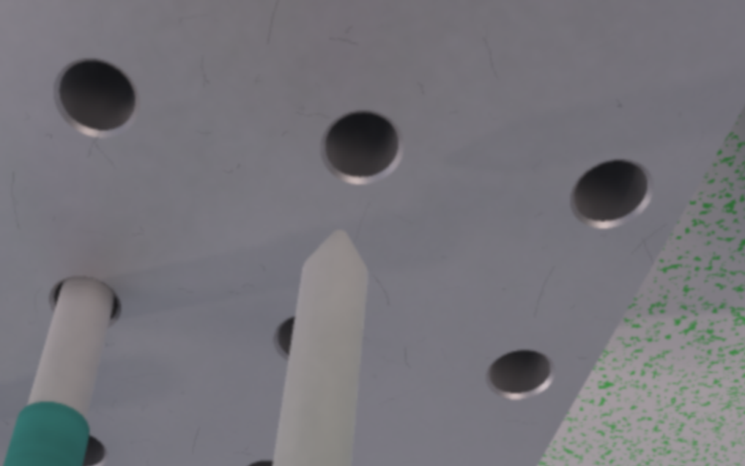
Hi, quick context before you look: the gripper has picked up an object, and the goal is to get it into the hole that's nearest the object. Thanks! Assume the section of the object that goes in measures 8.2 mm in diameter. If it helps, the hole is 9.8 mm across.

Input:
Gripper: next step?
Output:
Tilt the object's tail end 5 degrees right and 4 degrees to the near side, pivoting on its tip. Shift the object 3.2 mm right and 5.5 mm to the near side. Then guide it straight in.
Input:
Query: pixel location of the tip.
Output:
(339, 235)
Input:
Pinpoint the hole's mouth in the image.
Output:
(361, 148)
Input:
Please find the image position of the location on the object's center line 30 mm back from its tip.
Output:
(318, 413)
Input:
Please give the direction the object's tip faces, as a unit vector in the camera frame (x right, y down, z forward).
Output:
[0.11, -0.77, 0.63]
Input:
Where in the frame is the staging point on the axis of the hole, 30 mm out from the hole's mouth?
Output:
(368, 292)
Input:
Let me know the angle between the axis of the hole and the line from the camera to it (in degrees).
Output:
31 degrees
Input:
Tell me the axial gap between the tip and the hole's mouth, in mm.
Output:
11.6 mm
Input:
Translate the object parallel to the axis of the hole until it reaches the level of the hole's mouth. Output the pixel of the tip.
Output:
(339, 185)
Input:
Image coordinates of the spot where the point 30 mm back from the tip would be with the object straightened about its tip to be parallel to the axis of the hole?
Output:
(341, 401)
